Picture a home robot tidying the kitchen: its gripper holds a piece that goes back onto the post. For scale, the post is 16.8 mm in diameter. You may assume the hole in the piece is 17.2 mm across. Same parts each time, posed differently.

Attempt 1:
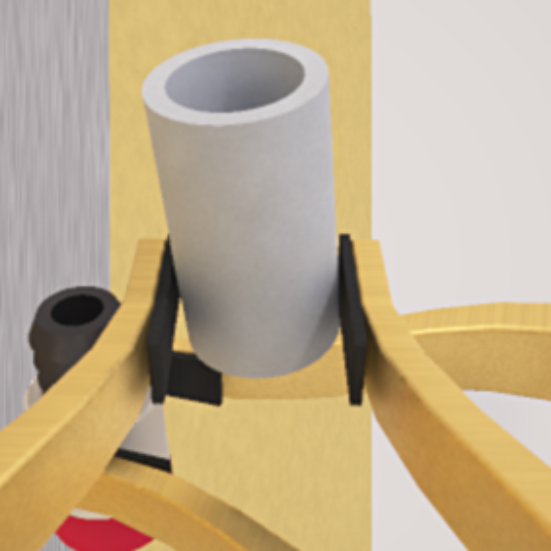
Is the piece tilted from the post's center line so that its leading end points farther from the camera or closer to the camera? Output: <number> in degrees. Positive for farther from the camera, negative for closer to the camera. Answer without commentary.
3
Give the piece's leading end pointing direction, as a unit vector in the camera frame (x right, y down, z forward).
[0.11, 0.78, 0.61]

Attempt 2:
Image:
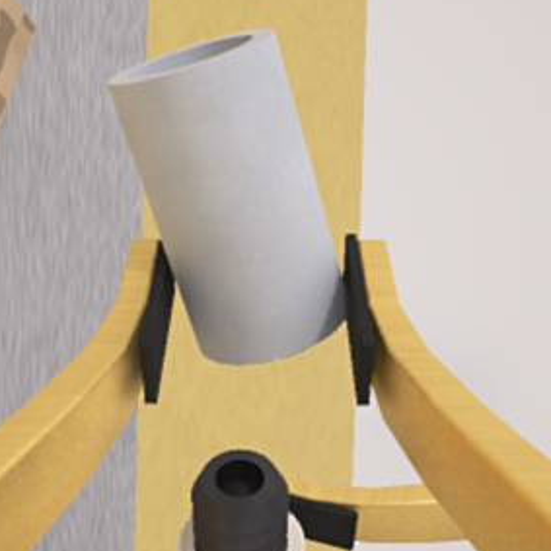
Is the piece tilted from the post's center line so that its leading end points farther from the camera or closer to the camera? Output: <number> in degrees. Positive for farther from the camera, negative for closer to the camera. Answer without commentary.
-14
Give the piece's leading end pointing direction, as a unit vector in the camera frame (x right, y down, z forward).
[0.29, 0.89, 0.35]

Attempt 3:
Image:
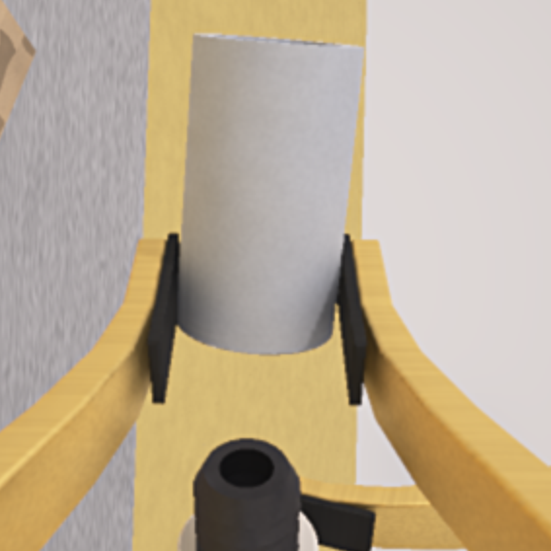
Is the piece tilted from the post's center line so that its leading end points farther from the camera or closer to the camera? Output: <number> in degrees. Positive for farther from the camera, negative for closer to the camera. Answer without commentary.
-16
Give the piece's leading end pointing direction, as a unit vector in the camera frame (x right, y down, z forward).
[-0.08, 0.96, 0.27]
